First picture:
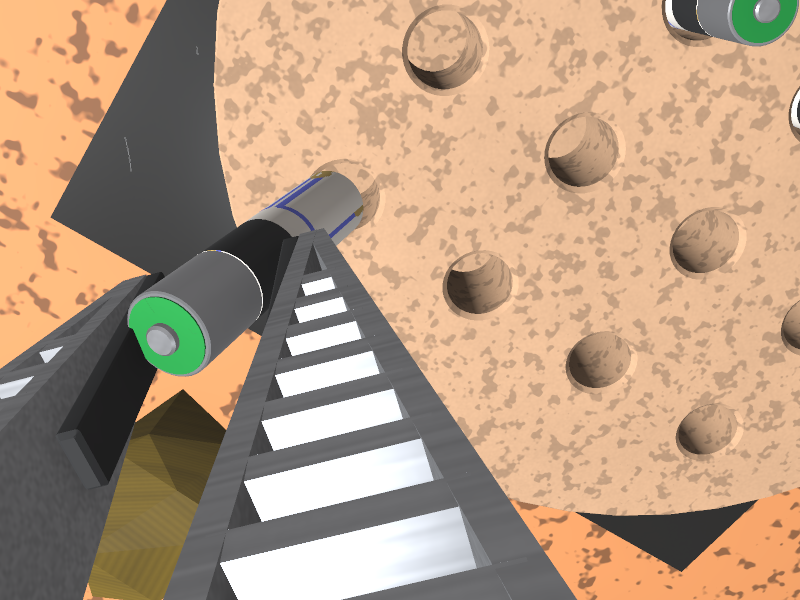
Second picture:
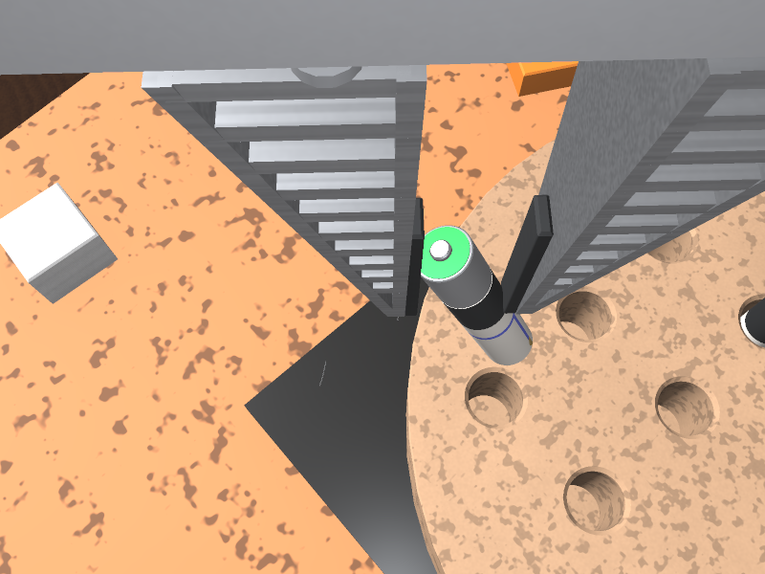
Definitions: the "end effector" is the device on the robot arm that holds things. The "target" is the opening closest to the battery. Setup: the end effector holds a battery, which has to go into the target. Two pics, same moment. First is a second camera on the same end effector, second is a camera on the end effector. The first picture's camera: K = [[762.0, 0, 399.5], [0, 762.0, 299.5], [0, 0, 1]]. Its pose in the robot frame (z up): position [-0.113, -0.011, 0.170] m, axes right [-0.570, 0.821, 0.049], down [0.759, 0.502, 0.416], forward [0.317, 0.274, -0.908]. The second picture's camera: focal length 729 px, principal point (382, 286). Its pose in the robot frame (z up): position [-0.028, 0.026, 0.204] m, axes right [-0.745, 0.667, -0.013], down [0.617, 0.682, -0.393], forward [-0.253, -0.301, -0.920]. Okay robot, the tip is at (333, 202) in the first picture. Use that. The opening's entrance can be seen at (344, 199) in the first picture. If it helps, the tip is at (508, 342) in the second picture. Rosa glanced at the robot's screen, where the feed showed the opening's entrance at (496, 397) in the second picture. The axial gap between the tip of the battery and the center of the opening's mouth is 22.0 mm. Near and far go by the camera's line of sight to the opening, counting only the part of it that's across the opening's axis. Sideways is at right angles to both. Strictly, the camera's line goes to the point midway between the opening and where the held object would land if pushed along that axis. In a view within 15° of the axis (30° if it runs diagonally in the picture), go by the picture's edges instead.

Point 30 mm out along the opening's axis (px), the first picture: (341, 258)
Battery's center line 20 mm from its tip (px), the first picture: (272, 251)
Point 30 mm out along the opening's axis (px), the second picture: (515, 359)
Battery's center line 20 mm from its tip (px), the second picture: (482, 307)
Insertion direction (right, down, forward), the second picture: [0.01, 0.39, 0.92]
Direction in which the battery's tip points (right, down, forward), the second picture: [0.39, 0.40, 0.83]
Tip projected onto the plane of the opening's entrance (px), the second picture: (495, 371)
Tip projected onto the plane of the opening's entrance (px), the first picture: (336, 166)
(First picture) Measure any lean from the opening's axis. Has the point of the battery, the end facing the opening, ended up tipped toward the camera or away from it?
Toward the camera
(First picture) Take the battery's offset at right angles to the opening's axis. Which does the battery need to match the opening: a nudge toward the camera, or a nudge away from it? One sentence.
It needs a nudge away from the camera.
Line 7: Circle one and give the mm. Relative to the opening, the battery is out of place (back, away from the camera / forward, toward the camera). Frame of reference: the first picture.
Forward, toward the camera, 6.0 mm
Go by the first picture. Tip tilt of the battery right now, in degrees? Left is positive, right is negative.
-22°
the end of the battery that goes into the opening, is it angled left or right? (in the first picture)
right
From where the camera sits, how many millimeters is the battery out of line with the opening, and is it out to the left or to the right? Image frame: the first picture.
1.9 mm, to the left
